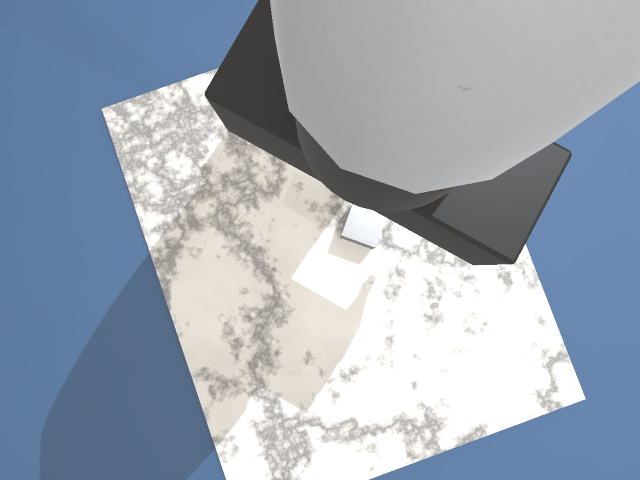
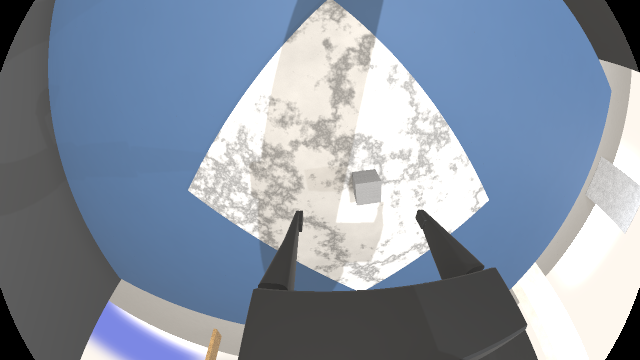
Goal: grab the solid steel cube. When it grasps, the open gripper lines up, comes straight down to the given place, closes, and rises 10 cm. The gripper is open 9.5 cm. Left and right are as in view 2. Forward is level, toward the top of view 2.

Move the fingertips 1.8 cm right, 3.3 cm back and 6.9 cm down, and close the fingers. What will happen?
A finger catches its edge, and pushes it aside.

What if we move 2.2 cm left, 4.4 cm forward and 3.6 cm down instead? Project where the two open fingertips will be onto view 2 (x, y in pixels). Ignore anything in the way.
[278, 146] and [389, 148]

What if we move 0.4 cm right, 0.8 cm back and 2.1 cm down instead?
[309, 207] and [409, 206]

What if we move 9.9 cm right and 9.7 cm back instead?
[395, 278] and [460, 267]

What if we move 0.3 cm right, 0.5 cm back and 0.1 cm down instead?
[307, 218] and [417, 216]

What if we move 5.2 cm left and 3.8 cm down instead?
[253, 189] and [351, 190]

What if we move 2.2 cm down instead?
[305, 199] and [408, 198]

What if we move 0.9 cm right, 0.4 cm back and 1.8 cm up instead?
[314, 234] and [432, 229]
